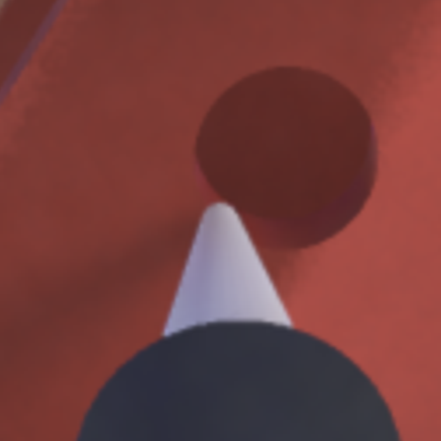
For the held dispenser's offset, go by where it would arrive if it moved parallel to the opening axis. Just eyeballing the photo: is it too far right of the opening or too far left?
It's too far left.
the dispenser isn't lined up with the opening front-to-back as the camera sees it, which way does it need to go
forward, toward the camera
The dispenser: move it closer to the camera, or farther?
Closer
